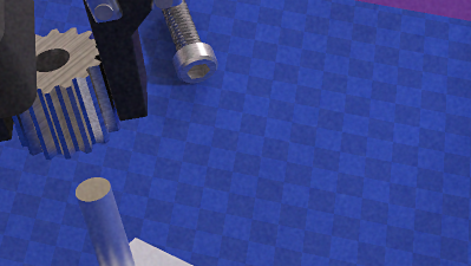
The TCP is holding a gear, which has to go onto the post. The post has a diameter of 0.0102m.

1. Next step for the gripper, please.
It's lined up and straight, so slide it straight on.
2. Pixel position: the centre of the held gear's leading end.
[71, 124]
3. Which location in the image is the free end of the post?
[92, 189]
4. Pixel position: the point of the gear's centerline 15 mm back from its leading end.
[57, 80]
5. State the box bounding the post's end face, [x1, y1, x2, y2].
[75, 177, 110, 201]
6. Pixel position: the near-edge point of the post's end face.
[96, 200]
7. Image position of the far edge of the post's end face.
[89, 178]
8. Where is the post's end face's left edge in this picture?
[75, 194]
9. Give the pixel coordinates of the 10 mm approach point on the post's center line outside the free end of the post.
[83, 161]
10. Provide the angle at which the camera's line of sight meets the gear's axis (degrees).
55
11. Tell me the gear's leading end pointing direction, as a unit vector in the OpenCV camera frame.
[0.28, 0.83, 0.49]
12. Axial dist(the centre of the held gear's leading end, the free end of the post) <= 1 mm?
no
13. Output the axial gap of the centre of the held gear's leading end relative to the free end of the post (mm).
23.1
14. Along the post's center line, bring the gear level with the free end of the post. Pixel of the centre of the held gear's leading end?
[92, 189]
